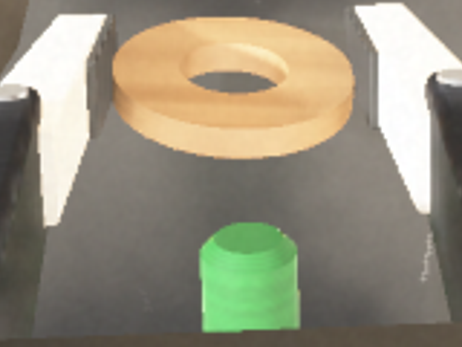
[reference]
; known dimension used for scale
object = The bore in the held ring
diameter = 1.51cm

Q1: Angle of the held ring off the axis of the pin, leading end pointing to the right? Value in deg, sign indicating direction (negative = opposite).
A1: -5

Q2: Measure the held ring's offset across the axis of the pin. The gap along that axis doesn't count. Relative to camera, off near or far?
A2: Far

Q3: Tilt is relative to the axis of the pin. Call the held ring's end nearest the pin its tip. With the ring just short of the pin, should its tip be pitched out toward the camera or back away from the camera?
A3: Out toward the camera

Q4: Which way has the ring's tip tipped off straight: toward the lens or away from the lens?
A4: Away from the lens, by 9°.

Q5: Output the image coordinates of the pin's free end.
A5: (248, 237)

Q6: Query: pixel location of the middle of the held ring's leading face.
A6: (232, 95)

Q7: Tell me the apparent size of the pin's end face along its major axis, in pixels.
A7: 68 px

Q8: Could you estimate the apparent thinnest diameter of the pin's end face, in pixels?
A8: 32 px

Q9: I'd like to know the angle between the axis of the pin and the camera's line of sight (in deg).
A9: 63 degrees

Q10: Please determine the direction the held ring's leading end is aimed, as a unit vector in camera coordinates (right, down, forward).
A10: [-0.05, 0.93, 0.37]

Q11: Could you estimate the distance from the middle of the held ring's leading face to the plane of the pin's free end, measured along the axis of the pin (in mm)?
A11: 18.6 mm

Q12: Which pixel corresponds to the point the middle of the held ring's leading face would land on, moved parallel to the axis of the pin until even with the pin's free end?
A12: (236, 218)
